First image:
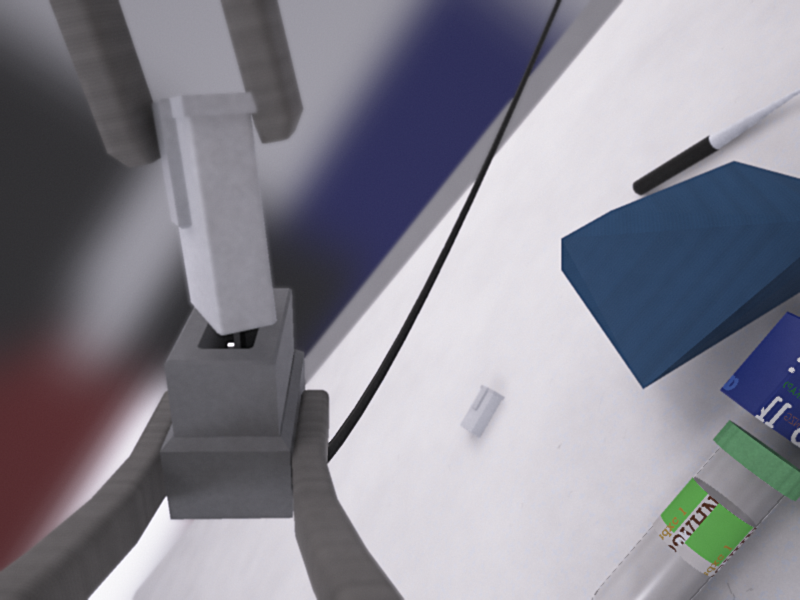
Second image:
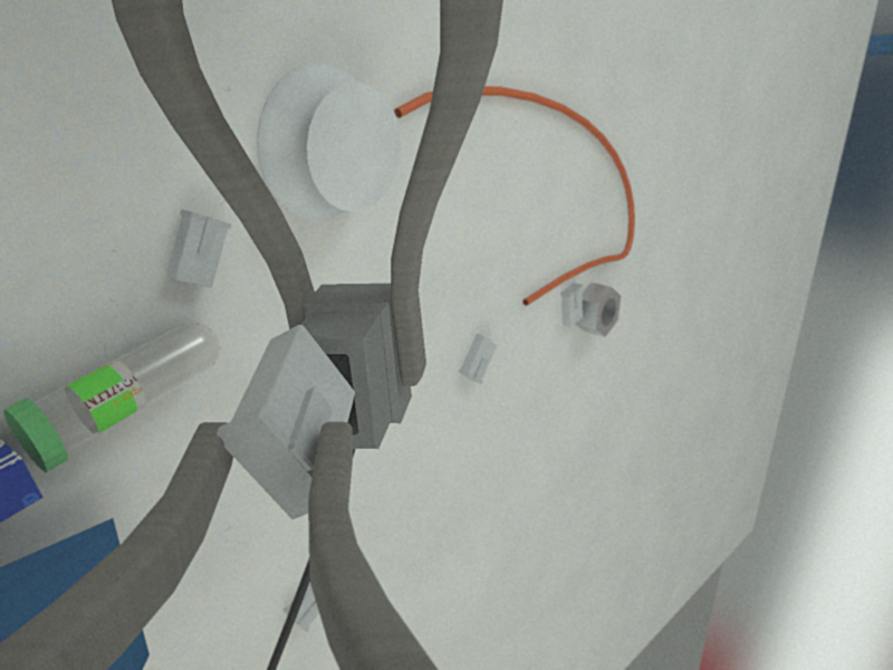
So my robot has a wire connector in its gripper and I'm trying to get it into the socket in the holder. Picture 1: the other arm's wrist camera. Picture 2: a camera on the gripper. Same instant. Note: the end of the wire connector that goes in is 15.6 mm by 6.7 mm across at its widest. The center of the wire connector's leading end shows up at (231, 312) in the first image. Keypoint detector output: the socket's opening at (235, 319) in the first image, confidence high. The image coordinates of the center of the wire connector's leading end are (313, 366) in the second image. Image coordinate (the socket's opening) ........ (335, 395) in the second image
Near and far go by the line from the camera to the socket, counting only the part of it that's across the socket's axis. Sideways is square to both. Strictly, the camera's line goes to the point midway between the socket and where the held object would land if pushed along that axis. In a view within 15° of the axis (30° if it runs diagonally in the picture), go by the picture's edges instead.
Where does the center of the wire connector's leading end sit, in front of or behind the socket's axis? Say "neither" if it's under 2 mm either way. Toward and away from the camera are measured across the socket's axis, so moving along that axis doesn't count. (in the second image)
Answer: In front
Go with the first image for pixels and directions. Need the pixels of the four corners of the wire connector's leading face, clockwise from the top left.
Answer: (190, 303), (241, 293), (278, 323), (219, 336)
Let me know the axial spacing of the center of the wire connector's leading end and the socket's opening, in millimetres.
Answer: 5.0 mm
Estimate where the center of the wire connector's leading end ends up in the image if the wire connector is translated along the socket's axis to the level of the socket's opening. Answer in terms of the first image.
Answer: (234, 348)
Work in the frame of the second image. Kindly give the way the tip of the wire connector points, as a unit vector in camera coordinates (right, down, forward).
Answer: [0.05, -0.52, 0.85]
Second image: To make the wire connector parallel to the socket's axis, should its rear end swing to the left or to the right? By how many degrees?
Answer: Left, 9°
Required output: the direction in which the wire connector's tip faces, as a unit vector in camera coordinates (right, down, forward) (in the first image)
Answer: [0.06, 0.95, 0.30]
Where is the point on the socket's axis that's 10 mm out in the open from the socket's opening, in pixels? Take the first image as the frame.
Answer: (230, 250)
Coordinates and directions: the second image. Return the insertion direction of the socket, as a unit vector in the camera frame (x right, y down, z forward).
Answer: [0.15, -0.39, 0.91]
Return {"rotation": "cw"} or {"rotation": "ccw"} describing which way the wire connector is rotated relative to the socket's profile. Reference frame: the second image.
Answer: {"rotation": "ccw"}
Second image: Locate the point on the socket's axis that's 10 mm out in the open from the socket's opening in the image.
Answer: (317, 423)
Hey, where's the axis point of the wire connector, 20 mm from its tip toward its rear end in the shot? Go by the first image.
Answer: (206, 143)
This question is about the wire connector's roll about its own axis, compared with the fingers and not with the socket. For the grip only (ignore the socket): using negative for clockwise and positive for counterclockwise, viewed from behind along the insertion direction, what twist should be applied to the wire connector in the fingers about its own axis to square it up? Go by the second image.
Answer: -33°
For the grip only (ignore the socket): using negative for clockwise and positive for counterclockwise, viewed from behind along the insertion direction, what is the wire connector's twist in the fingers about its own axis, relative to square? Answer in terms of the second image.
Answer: 33°
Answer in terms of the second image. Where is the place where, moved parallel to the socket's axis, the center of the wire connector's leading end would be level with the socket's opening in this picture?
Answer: (322, 354)
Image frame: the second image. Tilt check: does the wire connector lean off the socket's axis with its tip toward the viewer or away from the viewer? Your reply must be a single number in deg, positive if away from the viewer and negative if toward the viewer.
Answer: -4
